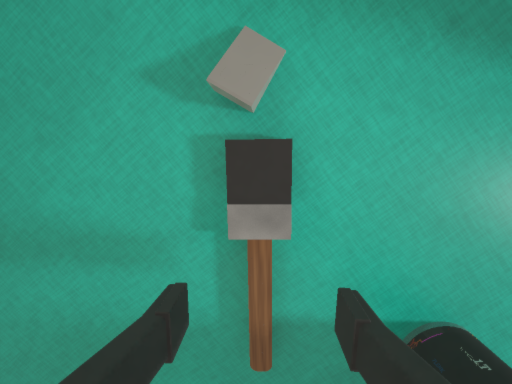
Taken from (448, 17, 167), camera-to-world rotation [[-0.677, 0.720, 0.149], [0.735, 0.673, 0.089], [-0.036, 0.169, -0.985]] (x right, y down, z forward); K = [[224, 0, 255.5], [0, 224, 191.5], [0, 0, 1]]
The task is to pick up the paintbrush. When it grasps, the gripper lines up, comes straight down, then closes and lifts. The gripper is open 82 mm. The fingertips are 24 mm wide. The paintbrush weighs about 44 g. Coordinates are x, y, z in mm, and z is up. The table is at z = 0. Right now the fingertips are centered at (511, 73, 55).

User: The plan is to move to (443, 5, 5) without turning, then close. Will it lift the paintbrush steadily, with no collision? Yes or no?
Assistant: Yes

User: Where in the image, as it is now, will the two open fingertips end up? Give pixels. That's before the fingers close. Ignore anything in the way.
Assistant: (198, 135) and (314, 136)

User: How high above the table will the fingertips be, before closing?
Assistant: 5 mm

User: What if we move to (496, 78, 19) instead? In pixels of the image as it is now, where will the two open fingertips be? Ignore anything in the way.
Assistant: (223, 262) and (340, 265)

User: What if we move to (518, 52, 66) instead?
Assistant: (140, 301) and (301, 307)
